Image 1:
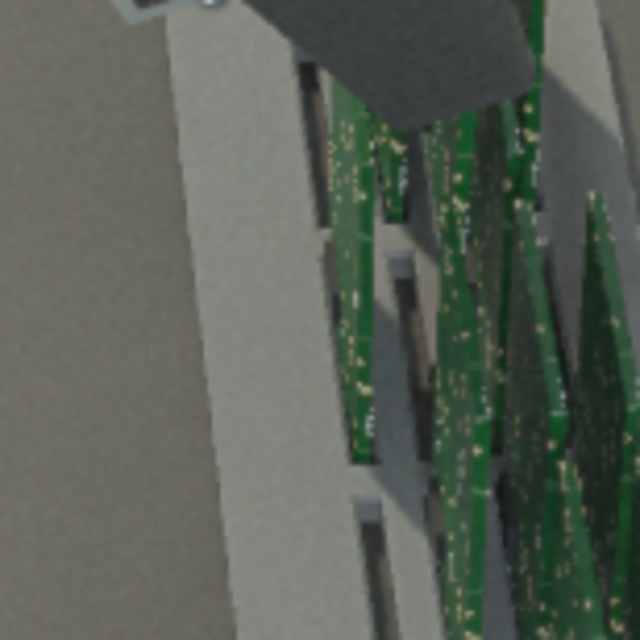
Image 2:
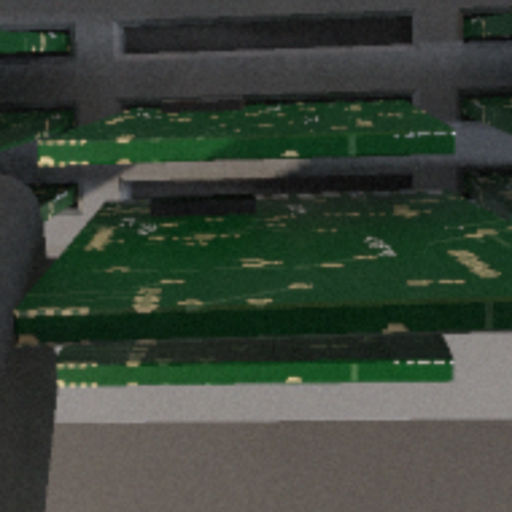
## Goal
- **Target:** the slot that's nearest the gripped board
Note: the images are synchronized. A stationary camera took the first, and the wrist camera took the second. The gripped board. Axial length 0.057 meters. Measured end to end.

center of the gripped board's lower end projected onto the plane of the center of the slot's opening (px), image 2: (282, 175)
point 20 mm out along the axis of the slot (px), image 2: (260, 212)
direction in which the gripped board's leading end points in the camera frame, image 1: [0.02, 0.62, 0.79]
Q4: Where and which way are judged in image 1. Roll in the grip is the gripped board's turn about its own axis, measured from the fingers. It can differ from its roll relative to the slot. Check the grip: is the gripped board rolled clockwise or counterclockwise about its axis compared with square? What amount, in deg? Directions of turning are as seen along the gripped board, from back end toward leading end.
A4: 1 deg counterclockwise
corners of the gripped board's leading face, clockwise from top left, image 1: (414, 100), (429, 98), (461, 305), (446, 306)
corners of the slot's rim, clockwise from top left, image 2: (124, 181), (412, 174), (412, 201), (125, 208)
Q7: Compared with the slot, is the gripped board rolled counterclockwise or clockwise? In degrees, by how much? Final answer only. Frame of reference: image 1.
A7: 0 deg
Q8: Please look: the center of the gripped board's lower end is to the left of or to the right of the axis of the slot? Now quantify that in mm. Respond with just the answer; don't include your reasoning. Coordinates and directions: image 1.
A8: 1.8 mm right
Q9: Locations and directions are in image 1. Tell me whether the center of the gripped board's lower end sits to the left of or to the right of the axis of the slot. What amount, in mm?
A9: 1.8 mm right
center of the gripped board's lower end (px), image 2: (275, 204)
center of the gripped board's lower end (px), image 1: (437, 201)
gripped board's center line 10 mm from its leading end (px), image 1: (441, 146)
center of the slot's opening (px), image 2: (267, 191)
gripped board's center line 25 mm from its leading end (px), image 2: (290, 239)
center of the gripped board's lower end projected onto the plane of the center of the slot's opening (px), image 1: (432, 362)
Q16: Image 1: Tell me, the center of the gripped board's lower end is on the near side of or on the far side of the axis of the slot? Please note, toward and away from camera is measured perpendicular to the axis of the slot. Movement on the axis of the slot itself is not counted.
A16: near side
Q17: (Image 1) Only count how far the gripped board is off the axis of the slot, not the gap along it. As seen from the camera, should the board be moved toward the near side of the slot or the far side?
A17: far
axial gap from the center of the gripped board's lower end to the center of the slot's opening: 28.6 mm
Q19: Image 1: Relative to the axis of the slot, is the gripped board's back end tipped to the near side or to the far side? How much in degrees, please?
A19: 3 deg to the near side
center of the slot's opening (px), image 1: (417, 353)
